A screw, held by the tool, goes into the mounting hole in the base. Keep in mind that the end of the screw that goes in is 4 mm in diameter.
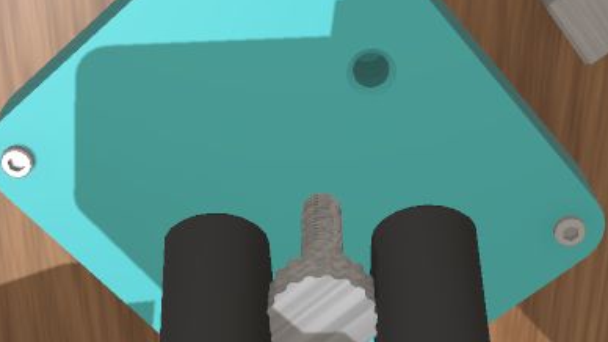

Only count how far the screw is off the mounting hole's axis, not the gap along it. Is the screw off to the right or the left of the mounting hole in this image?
The left
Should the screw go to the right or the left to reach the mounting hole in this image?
The right
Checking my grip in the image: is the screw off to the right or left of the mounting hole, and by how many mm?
Left, 7.2 mm
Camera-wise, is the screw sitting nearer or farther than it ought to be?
nearer
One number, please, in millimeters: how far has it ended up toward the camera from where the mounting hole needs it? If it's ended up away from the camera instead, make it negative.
+3.0 mm
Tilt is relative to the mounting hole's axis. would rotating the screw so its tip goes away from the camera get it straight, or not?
yes
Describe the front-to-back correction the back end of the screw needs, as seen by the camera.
Leaning toward the camera
